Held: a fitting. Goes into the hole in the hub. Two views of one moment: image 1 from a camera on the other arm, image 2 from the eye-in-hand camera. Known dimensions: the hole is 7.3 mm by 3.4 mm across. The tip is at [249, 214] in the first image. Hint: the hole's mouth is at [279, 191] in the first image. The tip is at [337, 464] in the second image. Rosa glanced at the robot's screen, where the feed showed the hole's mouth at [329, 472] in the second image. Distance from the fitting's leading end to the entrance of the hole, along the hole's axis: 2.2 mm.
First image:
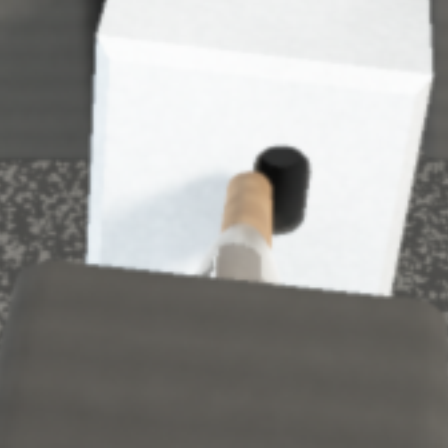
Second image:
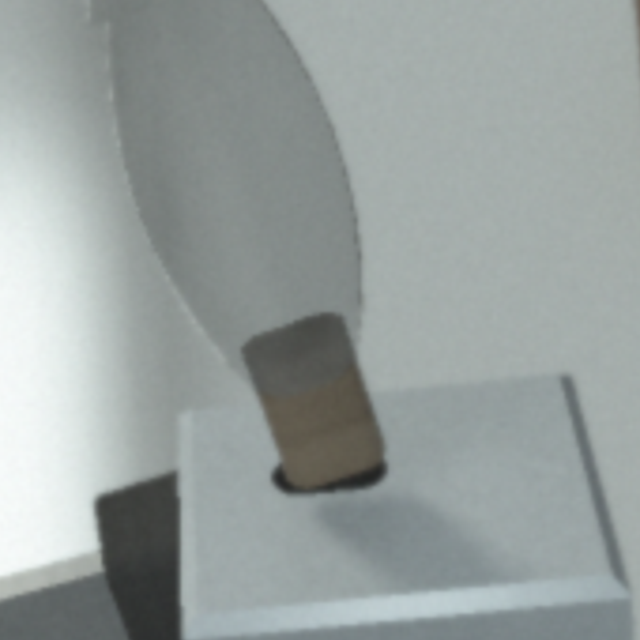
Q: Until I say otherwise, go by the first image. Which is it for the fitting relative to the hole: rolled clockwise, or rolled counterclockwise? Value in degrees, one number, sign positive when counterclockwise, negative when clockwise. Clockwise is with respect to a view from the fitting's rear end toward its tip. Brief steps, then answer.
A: Across its tip, its midline runs from [227, 214] to [271, 214]
Matched to the hole, that would run from [227, 211] to [271, 216]
So it's rolled about 7° counterclockwise
So: 7
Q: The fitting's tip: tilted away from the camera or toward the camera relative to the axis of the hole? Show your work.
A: If it were straight, the fitting would be seen about 38° from end-on
It's seen about 27° from end-on
Its rear end leans 38 - 27 = 11° toward the camera, so its tip points away from the camera
So: Away
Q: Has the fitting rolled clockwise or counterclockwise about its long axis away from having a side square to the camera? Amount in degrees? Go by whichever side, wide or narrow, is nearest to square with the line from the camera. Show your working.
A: Across its tip, its midline runs from [227, 214] to [271, 214]
Square to the camera, that would run from [227, 211] to [271, 216]
So it's rolled about 7° counterclockwise
So: Counterclockwise, 7 degrees
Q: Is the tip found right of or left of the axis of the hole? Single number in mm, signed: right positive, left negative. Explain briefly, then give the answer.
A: Tip at [249, 214], hole at [279, 191]
Gap along the axis ≈ 2.2 mm
Pushed straight in, it lands at [251, 194]
Its miss has a component of 26.9 px left
Scale that way ≈ 14.36 px/mm
Offset = 26.9 / 14.36 = 1.9 mm
So: -1.9
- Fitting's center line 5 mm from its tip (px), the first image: [245, 249]
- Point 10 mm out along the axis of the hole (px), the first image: [271, 284]
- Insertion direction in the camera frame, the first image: [0.02, -0.58, 0.81]
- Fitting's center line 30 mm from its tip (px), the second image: [207, 90]
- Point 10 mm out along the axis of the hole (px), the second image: [316, 353]
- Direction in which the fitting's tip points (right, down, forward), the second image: [0.29, 0.85, 0.44]
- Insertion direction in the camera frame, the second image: [0.11, 0.88, 0.45]
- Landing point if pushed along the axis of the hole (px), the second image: [340, 490]
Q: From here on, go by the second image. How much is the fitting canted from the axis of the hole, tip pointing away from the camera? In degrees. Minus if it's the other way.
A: 0
